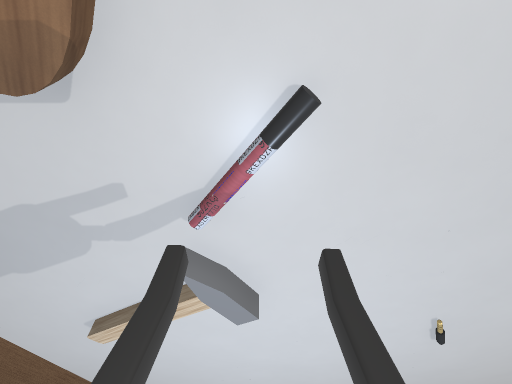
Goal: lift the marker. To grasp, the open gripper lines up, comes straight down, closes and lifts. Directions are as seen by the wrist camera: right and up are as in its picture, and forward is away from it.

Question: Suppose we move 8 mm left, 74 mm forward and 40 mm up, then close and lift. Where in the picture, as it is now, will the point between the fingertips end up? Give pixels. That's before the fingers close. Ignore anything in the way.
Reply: (243, 181)

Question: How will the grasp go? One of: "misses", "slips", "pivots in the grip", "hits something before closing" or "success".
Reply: success

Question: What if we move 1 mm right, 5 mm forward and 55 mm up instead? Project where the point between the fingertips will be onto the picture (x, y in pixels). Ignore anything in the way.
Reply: (255, 146)

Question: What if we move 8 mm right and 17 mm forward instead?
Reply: (268, 249)

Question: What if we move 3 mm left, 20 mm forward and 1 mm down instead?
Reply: (249, 250)
